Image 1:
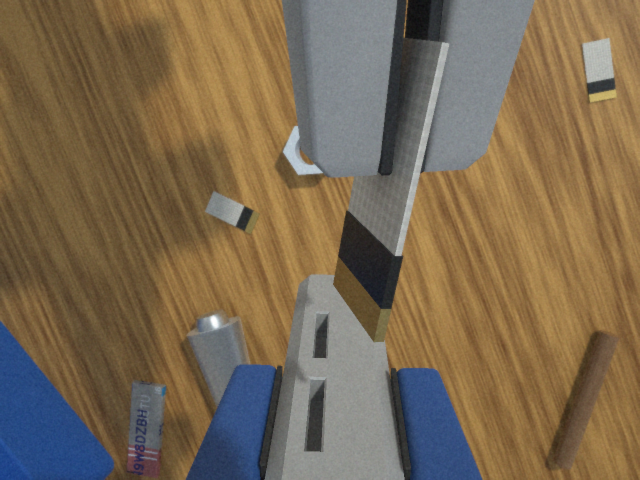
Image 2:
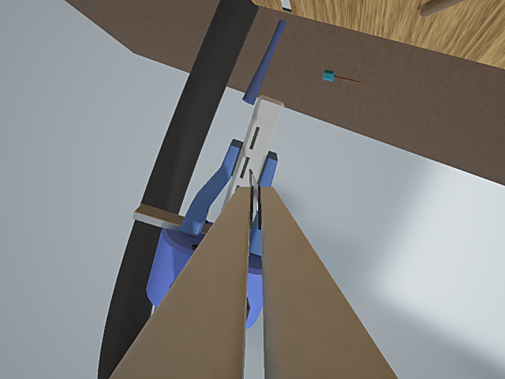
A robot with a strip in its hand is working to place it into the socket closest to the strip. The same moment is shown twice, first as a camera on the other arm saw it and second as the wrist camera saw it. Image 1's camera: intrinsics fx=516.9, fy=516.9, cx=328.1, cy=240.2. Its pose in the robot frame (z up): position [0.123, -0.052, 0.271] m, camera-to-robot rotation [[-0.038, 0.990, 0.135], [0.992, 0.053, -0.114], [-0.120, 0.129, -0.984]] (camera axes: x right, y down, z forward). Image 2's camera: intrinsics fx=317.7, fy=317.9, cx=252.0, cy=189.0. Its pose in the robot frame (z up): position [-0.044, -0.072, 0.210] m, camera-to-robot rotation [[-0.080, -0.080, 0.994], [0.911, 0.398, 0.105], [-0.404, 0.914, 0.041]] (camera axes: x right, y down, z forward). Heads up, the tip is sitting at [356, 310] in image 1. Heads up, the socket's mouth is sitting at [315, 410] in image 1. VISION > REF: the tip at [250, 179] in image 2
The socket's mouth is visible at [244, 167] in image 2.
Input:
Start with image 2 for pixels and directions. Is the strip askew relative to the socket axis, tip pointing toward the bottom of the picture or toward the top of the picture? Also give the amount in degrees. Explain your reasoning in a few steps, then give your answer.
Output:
Tip at [250, 179]
20 mm back along its center line: [254, 191]
If it were straight, that would be at [249, 190]
The difference has a component of 1.6 px toward the bottom of the picture
At about 1.85 px/mm, that's 1.6 / 1.85 = 0.9 mm
Its back end leans asin(0.9 / 20) = 3° that way, so its tip points toward the top of the picture
=> 3° up

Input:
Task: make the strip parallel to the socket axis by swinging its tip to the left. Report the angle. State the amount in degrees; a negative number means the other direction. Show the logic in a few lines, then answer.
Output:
Tip at [250, 179]
20 mm back along its center line: [254, 191]
If it were straight, that would be at [249, 190]
The difference has a component of 5.5 px to the right
At about 1.94 px/mm, that's 5.5 / 1.94 = 2.8 mm
Its back end leans asin(2.8 / 20) = 8° that way, so its tip points to the left
=> -8

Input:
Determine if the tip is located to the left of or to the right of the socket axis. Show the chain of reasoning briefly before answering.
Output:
Tip at [250, 179], socket at [244, 167]
Gap along the axis ≈ 16.1 mm
Pushed straight in, it lands at [251, 172]
Its miss has a component of 6.5 px to the right
Scale that way ≈ 1.61 px/mm
Offset = 6.5 / 1.61 = 4.0 mm
=> Right

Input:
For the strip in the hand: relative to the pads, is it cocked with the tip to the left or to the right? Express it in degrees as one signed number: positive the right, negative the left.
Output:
-8

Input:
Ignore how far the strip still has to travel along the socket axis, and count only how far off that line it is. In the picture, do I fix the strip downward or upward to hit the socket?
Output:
Fix it upward in the picture.

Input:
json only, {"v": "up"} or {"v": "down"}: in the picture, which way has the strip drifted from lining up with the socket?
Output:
{"v": "down"}

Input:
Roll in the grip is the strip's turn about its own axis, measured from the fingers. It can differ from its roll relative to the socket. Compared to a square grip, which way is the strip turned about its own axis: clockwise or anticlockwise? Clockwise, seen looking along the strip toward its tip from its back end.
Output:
Anticlockwise

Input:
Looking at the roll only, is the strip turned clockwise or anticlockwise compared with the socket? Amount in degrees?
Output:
20° anticlockwise

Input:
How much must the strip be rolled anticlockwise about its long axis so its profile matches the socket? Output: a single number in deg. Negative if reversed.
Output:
-20
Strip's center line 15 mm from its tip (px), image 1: [380, 187]
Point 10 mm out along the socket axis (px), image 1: [315, 345]
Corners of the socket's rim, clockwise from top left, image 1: [310, 377], [324, 378], [321, 449], [303, 449]
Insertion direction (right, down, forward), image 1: [-0.01, 0.93, 0.36]
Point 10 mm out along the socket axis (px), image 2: [243, 171]
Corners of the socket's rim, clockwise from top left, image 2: [246, 156], [249, 157], [242, 178], [239, 177]
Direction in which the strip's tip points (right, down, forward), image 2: [-0.12, -0.33, 0.93]
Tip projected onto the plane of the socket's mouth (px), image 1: [352, 421]

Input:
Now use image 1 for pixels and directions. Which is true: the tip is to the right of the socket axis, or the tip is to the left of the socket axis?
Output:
Right

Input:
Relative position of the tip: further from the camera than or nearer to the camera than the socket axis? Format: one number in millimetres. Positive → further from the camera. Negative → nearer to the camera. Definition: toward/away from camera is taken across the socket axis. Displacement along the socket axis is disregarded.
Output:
-2.0

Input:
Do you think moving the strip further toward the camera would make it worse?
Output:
Yes
